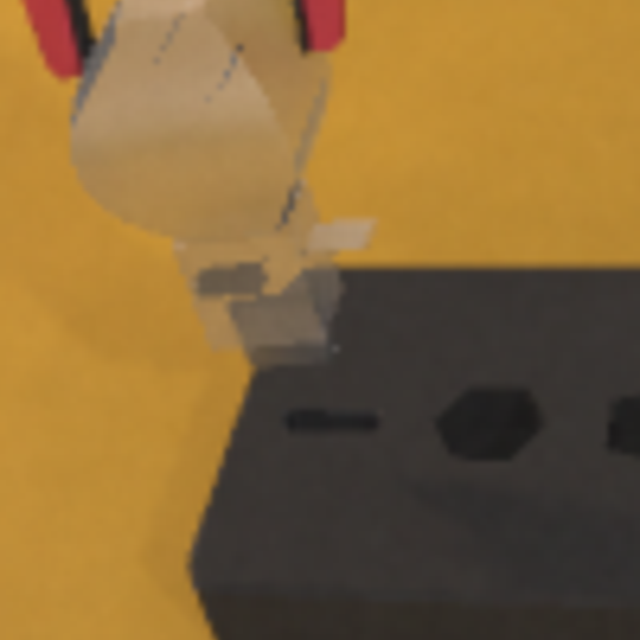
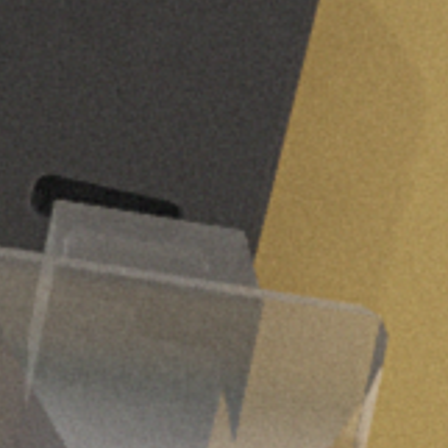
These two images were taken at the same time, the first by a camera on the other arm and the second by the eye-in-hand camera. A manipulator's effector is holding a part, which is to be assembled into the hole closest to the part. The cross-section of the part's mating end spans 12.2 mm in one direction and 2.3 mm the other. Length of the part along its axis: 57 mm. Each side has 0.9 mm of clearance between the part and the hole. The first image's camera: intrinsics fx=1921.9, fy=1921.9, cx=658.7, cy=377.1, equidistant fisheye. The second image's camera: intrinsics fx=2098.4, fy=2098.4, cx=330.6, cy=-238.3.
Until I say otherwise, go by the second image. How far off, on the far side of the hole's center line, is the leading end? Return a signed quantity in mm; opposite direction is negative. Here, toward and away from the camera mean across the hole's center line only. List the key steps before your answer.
The second image: leading end at (134, 251), hole at (106, 209)
The first image: leading end at (292, 359), hole at (331, 419)
Let g be the gap along the axis, d the offset away from the second image's camera, and s the offset to the right in the second image
s ≈ 3.0 mm
In the second image it looks 3.1 mm out along the axis: 0.26 g + 0.96 d - 0.03 s = 3.1
In the first image it looks 9.1 mm out along the axis: 0.73 g + 0.64 d + 0.22 s = 9.1
Solving: g = 11.3 mm, d = 0.3 mm
Answer: 0.3
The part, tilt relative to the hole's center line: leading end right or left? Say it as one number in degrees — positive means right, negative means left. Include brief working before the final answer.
Leading end at (134, 251)
30 mm back along its center line: (147, 386)
If it were straight, that would be at (118, 371)
The difference has a component of 31.0 px right
At about 13.95 px/mm, that's 31.0 / 13.95 = 2.2 mm
Its rear end leans asin(2.2 / 30) = 4° that way, so its leading end points left
Answer: -4
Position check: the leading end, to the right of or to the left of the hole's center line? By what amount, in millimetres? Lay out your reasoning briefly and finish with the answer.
Leading end at (134, 251), hole at (106, 209)
Gap along the axis ≈ 11.5 mm
Pushed straight in, it lands at (138, 215)
Its miss has a component of 33.1 px right
Scale that way ≈ 10.97 px/mm
Offset = 33.1 / 10.97 = 3.0 mm
Answer: Right, 3.0 mm
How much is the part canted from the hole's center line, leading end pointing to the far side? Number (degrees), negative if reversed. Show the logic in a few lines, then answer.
If it were straight, the part would be seen about 16° from end-on
It's seen about 18° from end-on
Its rear end leans 18 - 16 = 2° to the far side, so its leading end points to the near side
Answer: -2
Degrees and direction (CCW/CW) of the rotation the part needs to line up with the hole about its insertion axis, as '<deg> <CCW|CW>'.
2 CW
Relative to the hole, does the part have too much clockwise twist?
No.
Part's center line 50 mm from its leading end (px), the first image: (181, 45)
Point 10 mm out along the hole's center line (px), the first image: (316, 366)
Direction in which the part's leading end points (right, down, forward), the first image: [0.15, 0.74, 0.66]
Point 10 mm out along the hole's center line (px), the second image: (100, 240)
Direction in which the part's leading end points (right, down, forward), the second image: [-0.13, -0.09, 0.99]
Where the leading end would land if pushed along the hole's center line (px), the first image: (309, 420)
